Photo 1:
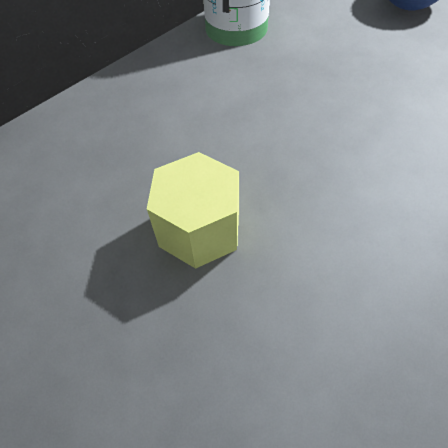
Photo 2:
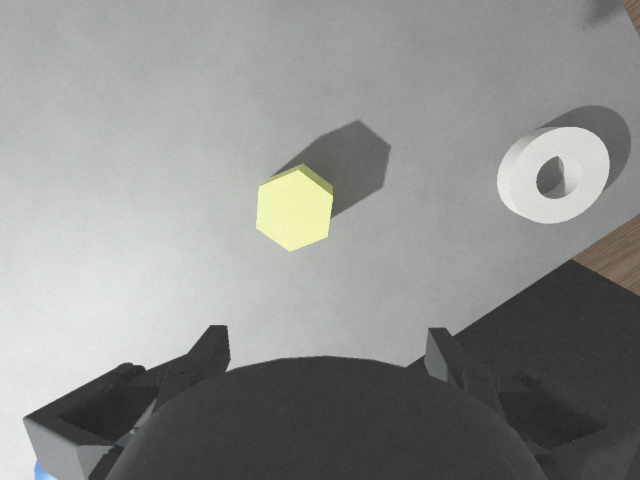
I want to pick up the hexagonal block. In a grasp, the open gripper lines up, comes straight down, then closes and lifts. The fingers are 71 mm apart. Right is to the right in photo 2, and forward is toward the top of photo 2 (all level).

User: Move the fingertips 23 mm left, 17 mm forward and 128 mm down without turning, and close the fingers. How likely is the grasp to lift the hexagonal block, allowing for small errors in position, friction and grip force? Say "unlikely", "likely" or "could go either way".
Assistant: likely

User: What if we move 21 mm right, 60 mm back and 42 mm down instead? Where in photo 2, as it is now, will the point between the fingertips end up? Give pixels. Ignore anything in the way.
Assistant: [365, 390]

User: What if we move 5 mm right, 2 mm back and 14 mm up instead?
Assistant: [341, 376]

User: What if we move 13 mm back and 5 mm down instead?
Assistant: [326, 363]

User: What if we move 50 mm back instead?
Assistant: [326, 447]

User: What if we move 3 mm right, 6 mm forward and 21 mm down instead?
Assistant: [333, 300]

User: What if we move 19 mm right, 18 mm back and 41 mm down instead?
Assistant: [365, 324]

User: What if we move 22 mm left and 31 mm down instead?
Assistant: [277, 300]
